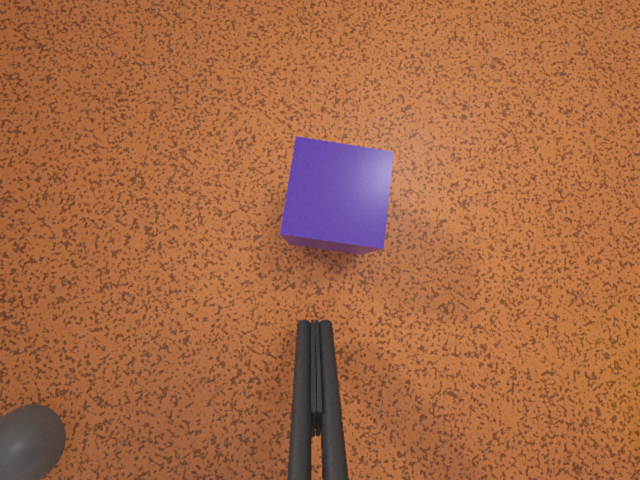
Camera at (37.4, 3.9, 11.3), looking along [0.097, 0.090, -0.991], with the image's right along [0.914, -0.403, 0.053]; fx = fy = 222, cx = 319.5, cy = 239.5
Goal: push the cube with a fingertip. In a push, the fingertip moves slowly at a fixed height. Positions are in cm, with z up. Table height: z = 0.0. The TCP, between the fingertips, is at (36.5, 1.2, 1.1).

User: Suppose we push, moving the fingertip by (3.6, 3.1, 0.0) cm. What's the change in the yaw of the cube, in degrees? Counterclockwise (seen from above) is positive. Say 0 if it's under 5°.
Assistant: 25
